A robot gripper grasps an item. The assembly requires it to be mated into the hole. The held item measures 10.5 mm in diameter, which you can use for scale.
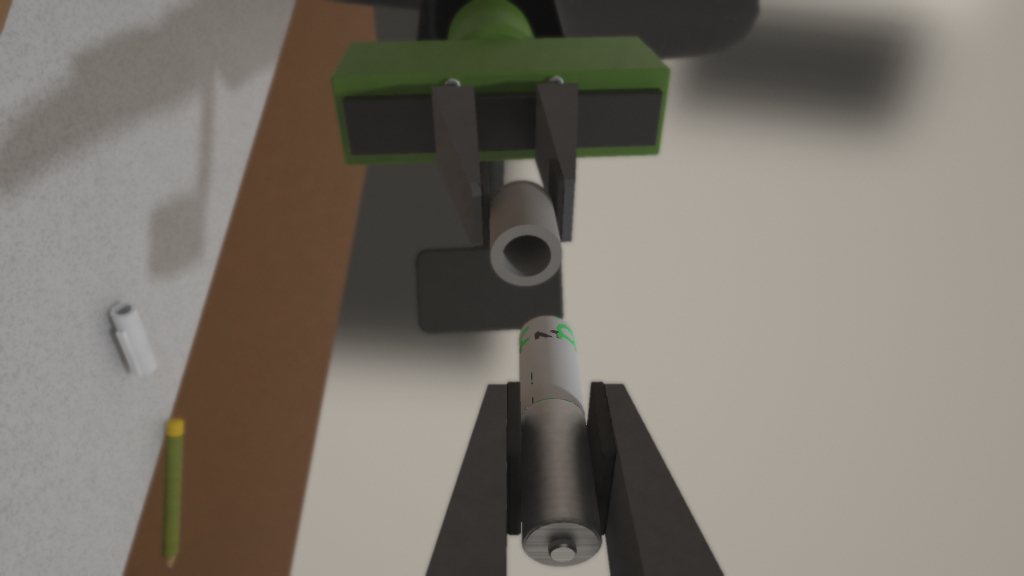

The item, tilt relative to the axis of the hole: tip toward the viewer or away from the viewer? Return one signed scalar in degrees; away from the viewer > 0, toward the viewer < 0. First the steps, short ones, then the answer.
If it were straight, the item would be seen about 40° from end-on
It's seen about 38° from end-on
Its tail end leans 40 - 38 = 2° toward the viewer, so its tip points away from the viewer
Final answer: 2
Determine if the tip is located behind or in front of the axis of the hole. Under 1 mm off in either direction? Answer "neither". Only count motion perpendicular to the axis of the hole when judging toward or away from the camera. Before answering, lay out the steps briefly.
Tip at (546,337), hole at (526,256)
Gap along the axis ≈ 28.8 mm
Pushed straight in, it lands at (535,256)
Its miss has a component of 1.2 px away from the viewer
Scale that way ≈ 3.73 px/mm
Offset = 1.2 / 3.73 = 0.3 mm
Final answer: neither
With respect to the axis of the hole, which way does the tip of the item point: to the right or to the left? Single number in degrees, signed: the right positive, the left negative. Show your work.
Tip at (546,337)
30 mm back along its center line: (555,461)
If it were straight, that would be at (564,464)
The difference has a component of 7.8 px to the left
At about 6.73 px/mm, that's 7.8 / 6.73 = 1.2 mm
Its tail end leans asin(1.2 / 30) = 2° that way, so its tip points to the right
Final answer: 2
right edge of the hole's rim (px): (551,253)
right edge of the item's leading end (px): (572,334)
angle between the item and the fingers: 0°
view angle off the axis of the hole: 32°
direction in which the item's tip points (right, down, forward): [0.00, -0.55, 0.84]
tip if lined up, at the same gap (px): (536,336)
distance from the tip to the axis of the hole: 1.9 mm
